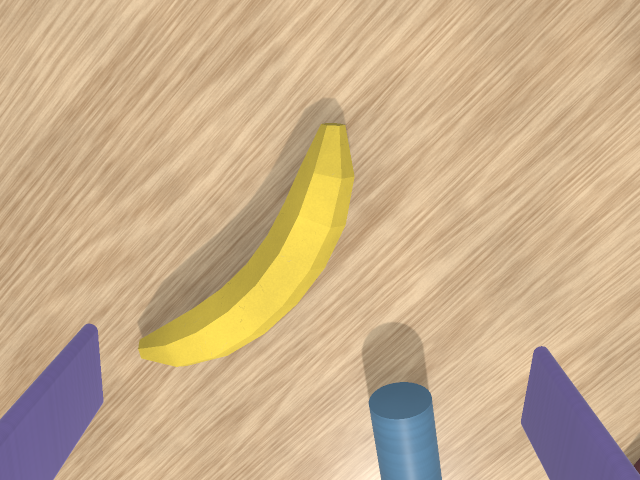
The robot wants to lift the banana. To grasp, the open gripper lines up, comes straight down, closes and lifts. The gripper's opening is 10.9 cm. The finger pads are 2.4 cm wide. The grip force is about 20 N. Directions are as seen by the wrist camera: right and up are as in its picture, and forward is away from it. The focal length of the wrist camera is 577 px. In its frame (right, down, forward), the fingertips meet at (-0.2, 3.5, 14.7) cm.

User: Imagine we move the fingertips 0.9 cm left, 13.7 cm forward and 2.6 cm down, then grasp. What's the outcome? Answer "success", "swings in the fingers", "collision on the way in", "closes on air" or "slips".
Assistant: collision on the way in

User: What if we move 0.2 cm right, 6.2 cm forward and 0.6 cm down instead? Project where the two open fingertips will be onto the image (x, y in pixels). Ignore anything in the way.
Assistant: (171, 346) and (471, 361)
